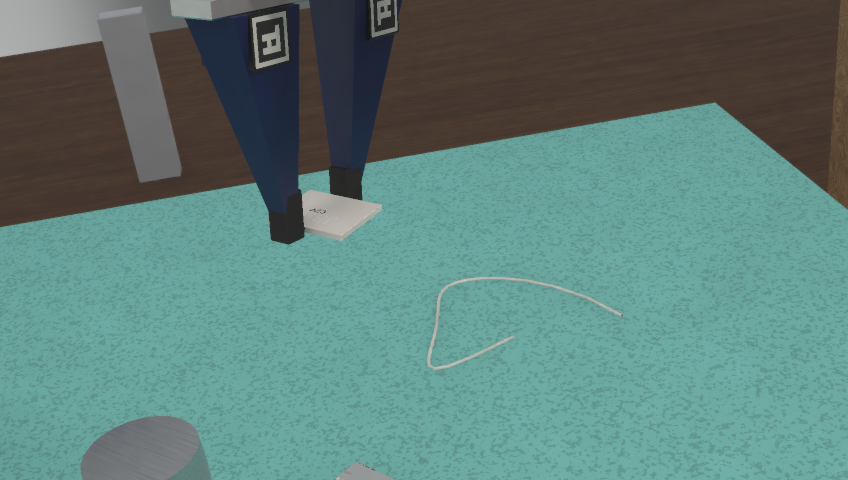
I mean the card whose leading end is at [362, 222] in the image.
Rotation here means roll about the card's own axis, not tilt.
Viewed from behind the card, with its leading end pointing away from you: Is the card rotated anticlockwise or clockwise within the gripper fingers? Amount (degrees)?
clockwise, 8.6°
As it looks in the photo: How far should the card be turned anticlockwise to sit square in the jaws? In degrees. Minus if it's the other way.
-8.6
